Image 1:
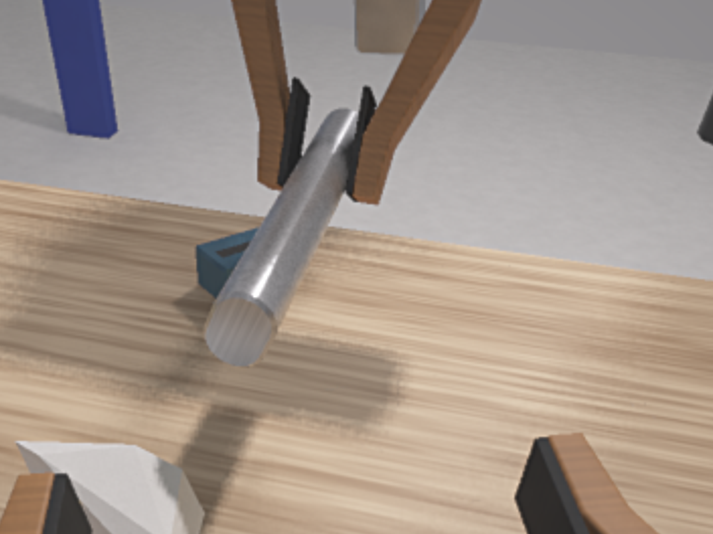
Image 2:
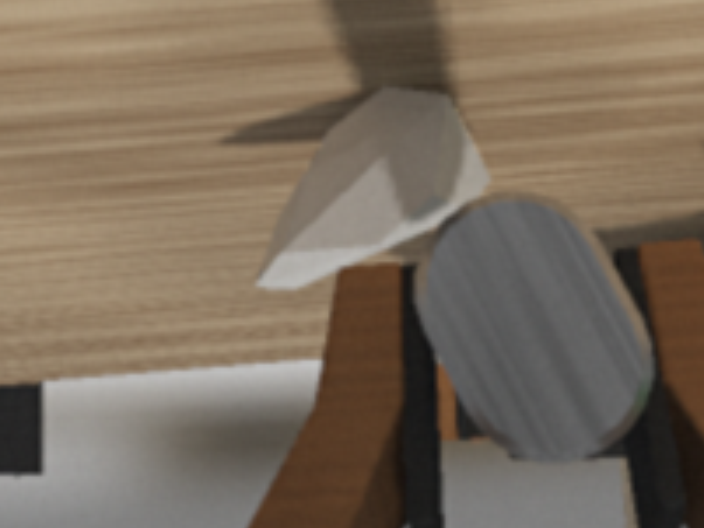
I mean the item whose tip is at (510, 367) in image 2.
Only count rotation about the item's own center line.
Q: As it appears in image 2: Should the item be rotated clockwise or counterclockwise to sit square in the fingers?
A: clockwise
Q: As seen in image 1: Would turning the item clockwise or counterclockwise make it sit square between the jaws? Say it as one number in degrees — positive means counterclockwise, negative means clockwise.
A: 23
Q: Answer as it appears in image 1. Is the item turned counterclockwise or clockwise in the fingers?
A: clockwise
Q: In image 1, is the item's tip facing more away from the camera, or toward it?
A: toward
